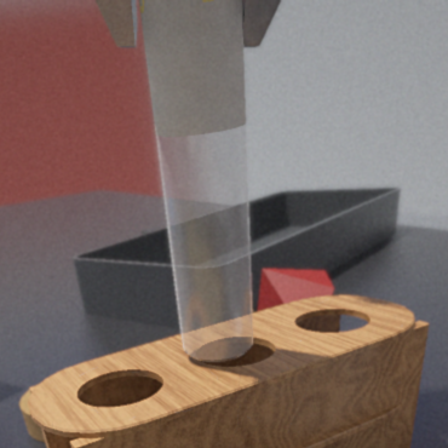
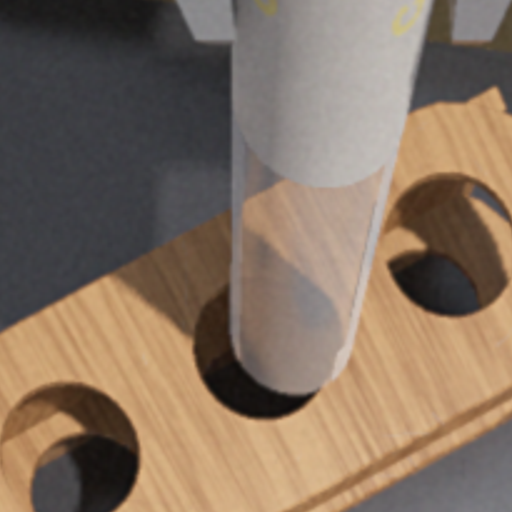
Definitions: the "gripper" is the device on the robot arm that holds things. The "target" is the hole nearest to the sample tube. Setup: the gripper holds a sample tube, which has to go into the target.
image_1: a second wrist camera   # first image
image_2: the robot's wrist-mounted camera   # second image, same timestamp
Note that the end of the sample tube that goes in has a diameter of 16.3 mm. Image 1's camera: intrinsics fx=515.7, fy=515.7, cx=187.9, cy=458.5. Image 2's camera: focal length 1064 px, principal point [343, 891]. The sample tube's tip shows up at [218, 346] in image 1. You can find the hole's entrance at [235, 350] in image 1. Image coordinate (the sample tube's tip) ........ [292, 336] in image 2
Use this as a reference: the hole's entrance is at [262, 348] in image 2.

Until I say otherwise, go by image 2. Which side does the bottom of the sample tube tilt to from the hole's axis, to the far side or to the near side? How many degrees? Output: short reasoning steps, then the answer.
If it were straight, the sample tube would be seen about 21° from end-on
It's seen about 27° from end-on
Its top leans 27 - 21 = 6° to the far side, so its bottom points to the near side
So: 6° to the near side
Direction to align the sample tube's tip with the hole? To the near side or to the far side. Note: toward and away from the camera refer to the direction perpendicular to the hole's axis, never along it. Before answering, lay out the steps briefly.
Image 2: bottom at [292, 336], hole at [262, 348]
Image 1: bottom at [218, 346], hole at [235, 350]
Let g be the gap along the axis, d the offset away from image 2's camera, and s the offset to the right in image 2
s ≈ 3.8 mm
In image 2 it looks 2.0 mm out along the axis: 0.35 g + 0.94 d - 0.03 s = 2.0
In image 1 it looks 1.2 mm out along the axis: 0.93 g - 0.36 d + 0.02 s = 1.2
Solving: g = 1.8 mm, d = 1.6 mm
So: Near side
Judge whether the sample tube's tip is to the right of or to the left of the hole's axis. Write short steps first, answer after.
Bottom at [292, 336], hole at [262, 348]
Gap along the axis ≈ 1.8 mm
Pushed straight in, it lands at [291, 341]
Its miss has a component of 28.4 px right
Scale that way ≈ 7.43 px/mm
Offset = 28.4 / 7.43 = 3.8 mm
So: Right
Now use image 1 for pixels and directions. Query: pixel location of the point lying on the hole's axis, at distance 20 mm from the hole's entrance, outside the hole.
[230, 262]
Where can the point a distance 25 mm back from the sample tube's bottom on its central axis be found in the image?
[209, 234]
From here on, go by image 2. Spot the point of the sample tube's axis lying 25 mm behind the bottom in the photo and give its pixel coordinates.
[305, 220]
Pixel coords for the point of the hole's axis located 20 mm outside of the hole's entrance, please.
[266, 282]
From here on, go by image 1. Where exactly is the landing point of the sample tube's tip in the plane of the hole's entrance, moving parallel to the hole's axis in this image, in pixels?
[218, 354]
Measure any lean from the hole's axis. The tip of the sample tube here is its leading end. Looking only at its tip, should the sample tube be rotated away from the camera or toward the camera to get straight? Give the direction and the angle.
Toward the camera, 6°
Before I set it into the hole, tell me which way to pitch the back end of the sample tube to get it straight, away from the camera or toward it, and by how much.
Away from the camera by 6°
